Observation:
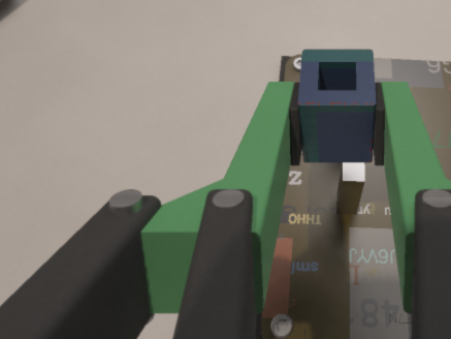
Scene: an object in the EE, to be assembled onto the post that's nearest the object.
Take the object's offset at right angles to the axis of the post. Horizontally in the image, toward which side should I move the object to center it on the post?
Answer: The right.

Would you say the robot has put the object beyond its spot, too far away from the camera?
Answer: No

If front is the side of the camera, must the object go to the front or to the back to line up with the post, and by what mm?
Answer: To the back, 1 mm.

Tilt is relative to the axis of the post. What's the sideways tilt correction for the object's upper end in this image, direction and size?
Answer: Right, 6°

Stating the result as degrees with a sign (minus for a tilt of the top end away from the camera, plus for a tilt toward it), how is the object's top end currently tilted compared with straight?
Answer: -6°

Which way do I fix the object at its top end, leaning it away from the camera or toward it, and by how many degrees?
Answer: Toward the camera, 6°

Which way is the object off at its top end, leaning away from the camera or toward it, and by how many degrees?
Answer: Away from the camera, 6°
